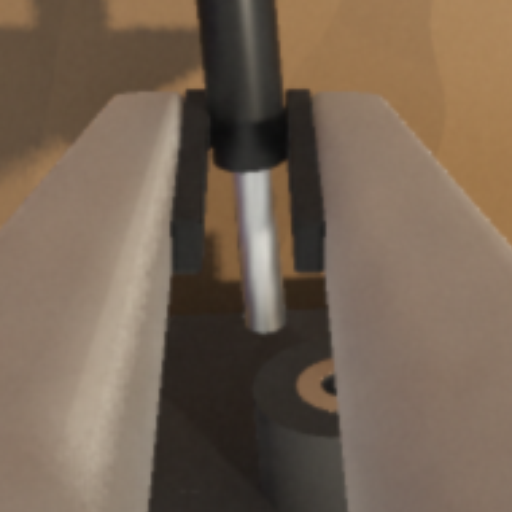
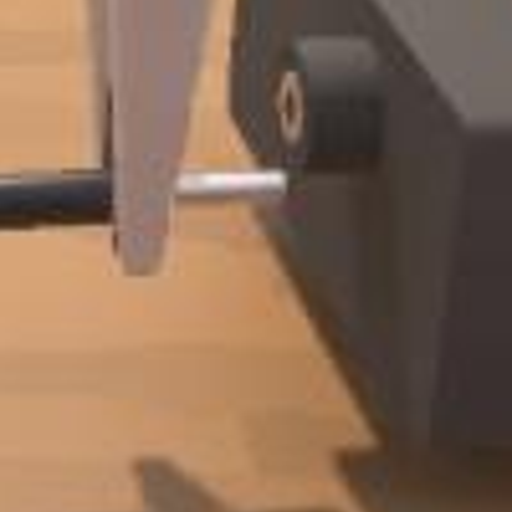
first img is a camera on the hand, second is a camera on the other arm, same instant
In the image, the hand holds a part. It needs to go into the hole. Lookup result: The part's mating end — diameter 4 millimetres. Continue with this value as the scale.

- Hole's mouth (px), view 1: (346, 383)
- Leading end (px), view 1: (266, 326)
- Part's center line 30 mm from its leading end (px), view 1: (239, 33)
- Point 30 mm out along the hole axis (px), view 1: (328, 79)
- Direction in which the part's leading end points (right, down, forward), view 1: [0.09, 0.92, 0.38]
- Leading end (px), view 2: (285, 187)
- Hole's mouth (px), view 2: (290, 107)
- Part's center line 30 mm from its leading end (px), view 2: (54, 199)
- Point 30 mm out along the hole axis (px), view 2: (62, 119)
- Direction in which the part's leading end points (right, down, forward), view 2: [0.97, -0.03, 0.23]
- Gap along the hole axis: 2.2 mm
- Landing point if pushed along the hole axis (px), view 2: (301, 186)
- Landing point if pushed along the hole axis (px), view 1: (267, 346)
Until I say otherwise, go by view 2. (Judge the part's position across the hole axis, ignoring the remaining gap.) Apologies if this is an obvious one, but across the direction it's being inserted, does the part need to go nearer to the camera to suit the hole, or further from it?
further
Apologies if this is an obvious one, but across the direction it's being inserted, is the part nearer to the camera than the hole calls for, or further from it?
nearer
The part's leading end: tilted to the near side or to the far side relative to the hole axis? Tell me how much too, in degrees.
Far side, 0.7°
